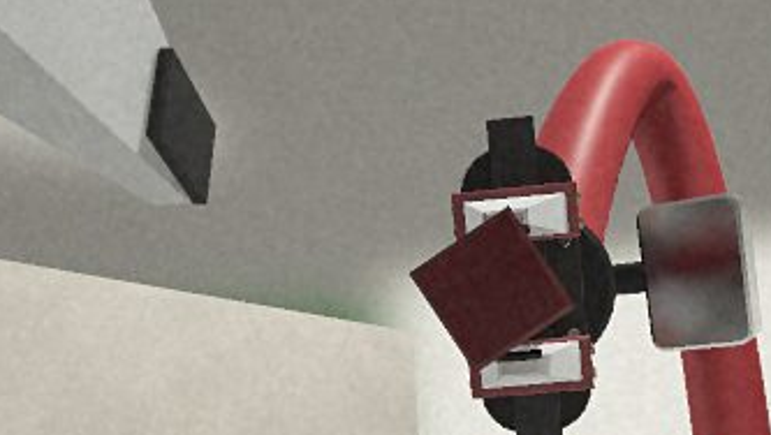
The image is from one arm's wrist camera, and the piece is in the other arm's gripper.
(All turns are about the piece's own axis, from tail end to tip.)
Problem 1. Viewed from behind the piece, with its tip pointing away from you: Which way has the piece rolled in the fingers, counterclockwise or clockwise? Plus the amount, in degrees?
Clockwise, 28.3°
